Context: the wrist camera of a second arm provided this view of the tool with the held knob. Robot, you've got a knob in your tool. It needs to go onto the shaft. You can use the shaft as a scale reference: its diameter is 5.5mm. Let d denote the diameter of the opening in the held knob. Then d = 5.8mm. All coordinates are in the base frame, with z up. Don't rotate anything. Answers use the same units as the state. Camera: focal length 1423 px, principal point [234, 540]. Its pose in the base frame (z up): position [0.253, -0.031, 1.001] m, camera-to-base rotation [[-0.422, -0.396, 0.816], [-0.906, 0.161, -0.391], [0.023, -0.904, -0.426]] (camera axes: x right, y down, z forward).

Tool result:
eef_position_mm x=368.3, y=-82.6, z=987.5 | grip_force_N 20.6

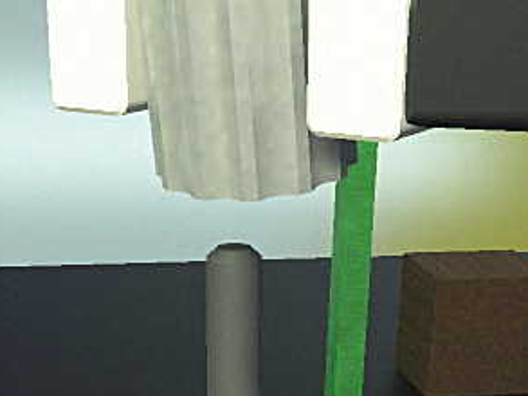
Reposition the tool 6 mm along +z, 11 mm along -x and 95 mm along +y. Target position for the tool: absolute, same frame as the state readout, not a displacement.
x=357.3, y=12.4, z=993.5
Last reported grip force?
20.6 N
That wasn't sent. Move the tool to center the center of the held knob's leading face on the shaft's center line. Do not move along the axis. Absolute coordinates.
x=372.0, y=-82.0, z=987.4
